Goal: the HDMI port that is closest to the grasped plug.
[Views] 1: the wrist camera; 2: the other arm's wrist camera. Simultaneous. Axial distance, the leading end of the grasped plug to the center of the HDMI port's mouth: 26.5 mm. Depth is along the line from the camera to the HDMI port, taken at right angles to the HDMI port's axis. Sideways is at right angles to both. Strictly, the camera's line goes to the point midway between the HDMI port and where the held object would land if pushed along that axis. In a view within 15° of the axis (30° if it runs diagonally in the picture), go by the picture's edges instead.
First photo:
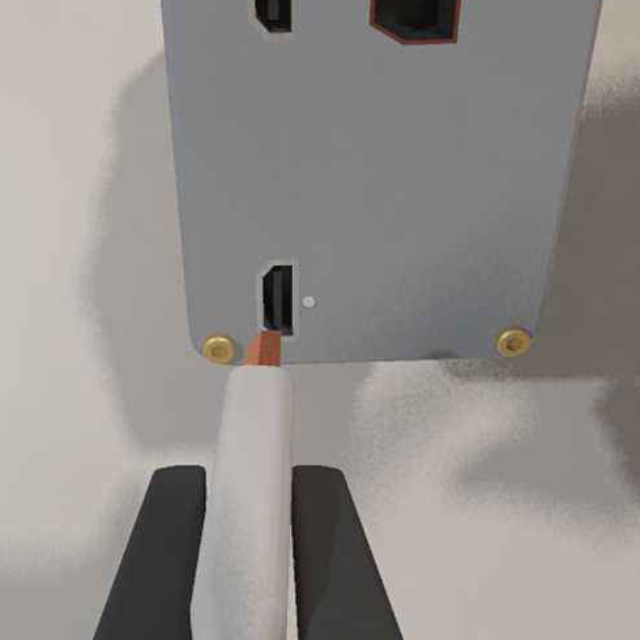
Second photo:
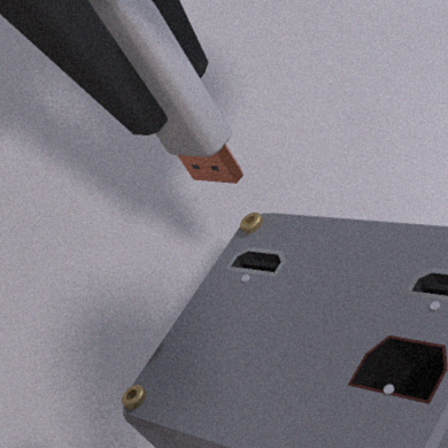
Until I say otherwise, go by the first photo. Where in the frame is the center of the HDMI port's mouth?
(277, 301)

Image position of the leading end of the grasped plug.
(264, 371)

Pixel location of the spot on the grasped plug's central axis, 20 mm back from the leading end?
(254, 479)

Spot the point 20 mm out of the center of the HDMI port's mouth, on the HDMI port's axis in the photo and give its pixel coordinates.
(282, 373)

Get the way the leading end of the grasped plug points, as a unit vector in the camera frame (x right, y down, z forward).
[0.08, -0.47, 0.88]

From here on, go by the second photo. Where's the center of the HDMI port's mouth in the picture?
(257, 261)

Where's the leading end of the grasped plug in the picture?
(220, 175)

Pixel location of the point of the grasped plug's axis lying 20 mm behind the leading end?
(173, 102)

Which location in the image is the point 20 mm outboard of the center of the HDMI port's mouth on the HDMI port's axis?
(212, 203)

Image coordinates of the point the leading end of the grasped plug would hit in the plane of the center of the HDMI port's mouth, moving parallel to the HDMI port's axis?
(280, 254)

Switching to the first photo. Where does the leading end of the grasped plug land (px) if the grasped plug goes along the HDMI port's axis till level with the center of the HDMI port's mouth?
(261, 275)

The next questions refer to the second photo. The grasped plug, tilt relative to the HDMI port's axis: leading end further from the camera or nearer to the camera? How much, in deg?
Nearer, 2°

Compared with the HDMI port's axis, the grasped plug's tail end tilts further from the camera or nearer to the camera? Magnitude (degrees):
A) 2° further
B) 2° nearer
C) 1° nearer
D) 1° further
A

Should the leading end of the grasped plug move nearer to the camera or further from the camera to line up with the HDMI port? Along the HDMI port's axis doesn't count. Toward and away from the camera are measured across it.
Further

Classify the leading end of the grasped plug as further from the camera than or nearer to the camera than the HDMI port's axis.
Nearer

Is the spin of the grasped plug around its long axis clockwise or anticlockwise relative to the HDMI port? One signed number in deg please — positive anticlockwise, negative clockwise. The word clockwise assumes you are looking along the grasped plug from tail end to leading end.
-2
